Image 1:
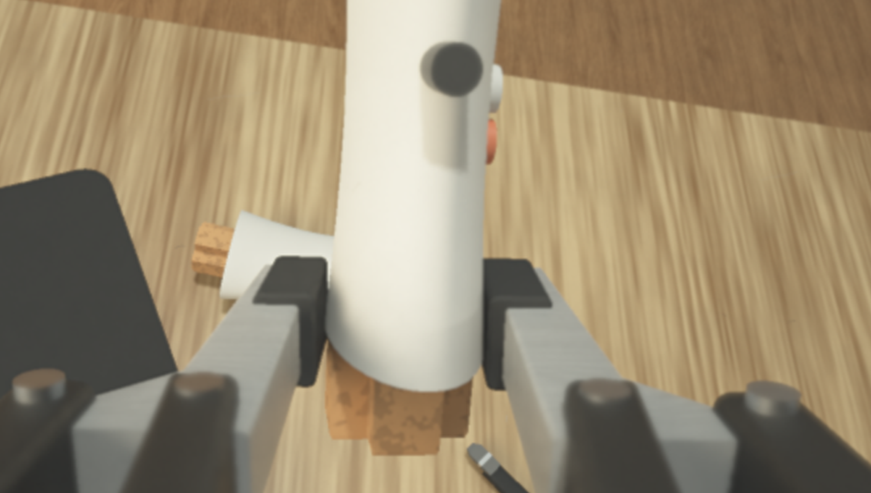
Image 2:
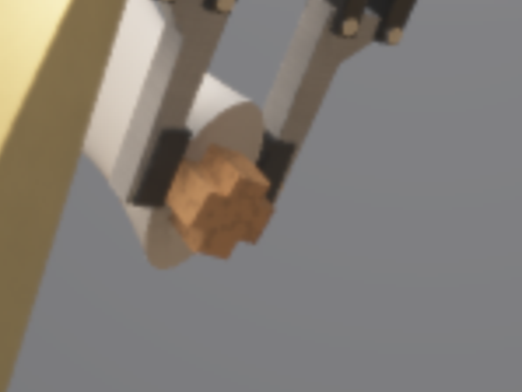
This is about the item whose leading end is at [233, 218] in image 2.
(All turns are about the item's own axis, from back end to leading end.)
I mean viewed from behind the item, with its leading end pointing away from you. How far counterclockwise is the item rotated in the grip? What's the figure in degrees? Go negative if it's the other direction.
9.3

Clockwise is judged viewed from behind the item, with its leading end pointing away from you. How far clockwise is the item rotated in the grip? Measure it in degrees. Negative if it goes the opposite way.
-9.3
